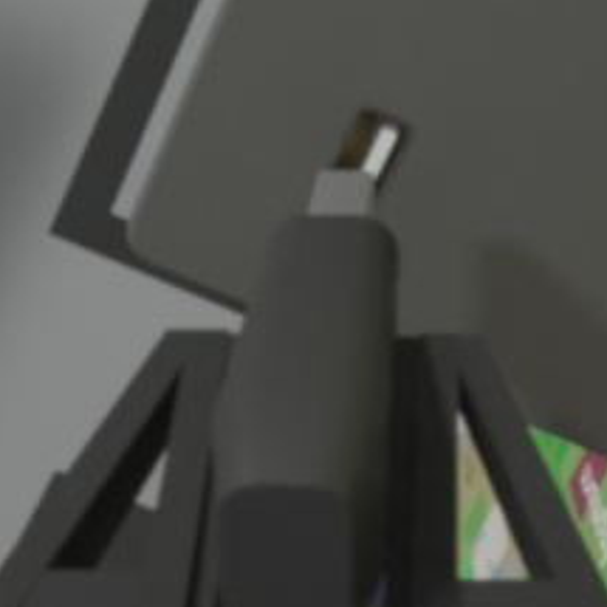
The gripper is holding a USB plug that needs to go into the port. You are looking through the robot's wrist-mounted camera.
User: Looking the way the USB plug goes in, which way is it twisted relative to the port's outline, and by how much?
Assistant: Counterclockwise, 24.3°
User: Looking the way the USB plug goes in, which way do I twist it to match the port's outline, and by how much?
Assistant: Clockwise, 24.3°
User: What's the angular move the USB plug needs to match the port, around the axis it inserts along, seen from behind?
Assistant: 24.3 degrees clockwise
